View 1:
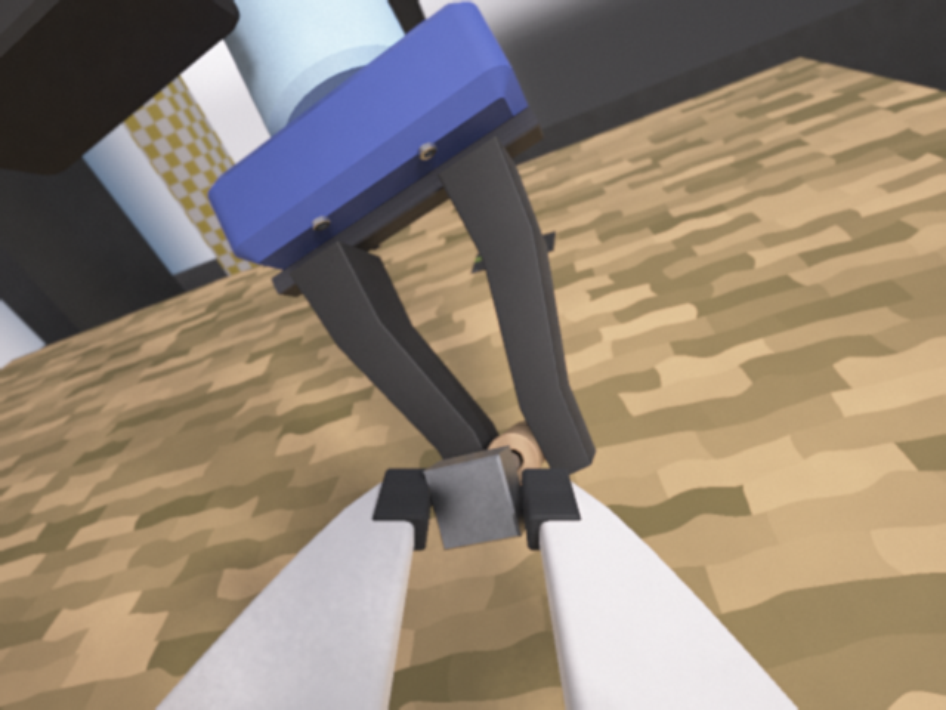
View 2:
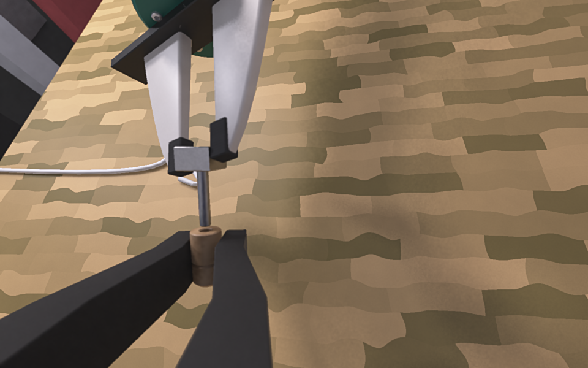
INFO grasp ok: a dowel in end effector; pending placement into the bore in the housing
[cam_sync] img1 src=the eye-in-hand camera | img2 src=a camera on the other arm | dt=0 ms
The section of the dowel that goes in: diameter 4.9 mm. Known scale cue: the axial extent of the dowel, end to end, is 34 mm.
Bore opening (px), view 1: (512, 460)
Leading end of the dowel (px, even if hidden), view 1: (510, 461)
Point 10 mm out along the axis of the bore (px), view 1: (502, 469)
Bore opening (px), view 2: (205, 230)
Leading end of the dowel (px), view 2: (205, 225)
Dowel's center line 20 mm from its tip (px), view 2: (202, 180)
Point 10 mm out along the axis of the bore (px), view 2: (204, 207)
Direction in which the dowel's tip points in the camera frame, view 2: [0.01, 0.99, 0.14]
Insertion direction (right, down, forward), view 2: [0.01, 0.99, 0.14]
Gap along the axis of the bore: 2.0 mm
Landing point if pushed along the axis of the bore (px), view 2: (205, 230)
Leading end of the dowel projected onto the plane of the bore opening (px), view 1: (511, 460)
